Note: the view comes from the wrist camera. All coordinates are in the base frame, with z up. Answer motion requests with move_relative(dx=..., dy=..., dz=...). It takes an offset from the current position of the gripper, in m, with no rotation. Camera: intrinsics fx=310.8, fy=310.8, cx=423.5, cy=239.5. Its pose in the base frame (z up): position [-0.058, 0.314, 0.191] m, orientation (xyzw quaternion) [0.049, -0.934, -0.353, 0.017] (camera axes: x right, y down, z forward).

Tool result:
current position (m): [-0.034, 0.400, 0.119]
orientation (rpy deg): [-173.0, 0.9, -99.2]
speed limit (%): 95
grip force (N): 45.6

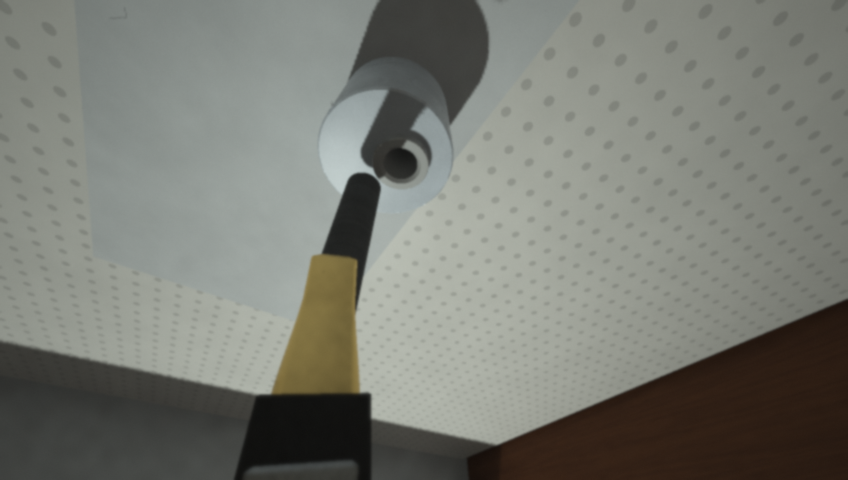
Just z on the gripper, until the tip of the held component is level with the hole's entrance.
move_relative(dx=0.000, dy=0.000, dz=-0.009)
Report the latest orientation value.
[-173.0, 0.9, -99.2]
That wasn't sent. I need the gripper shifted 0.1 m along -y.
move_relative(dx=0.000, dy=-0.100, dz=0.000)
